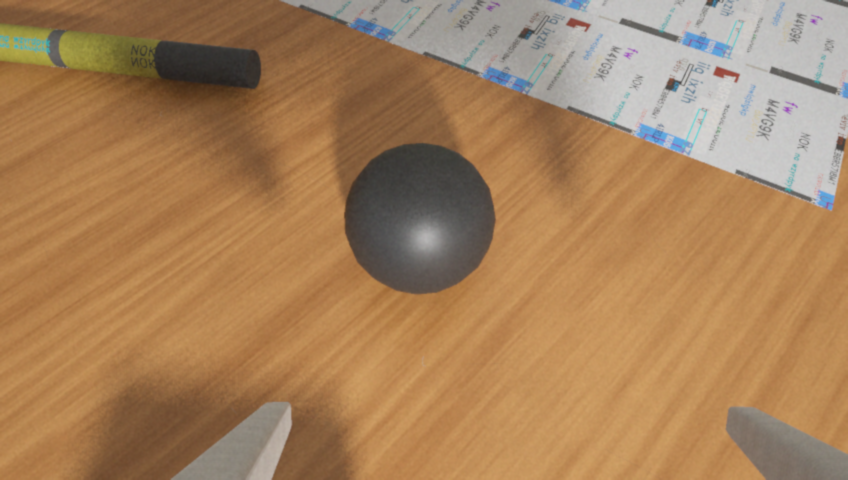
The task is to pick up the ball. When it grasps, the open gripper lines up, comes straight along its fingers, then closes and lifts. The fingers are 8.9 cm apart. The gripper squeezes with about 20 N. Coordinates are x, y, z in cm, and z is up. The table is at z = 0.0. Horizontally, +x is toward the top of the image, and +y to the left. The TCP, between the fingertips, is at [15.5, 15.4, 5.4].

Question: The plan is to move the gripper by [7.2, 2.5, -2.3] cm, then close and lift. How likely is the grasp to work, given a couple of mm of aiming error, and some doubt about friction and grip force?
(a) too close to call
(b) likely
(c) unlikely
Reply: b
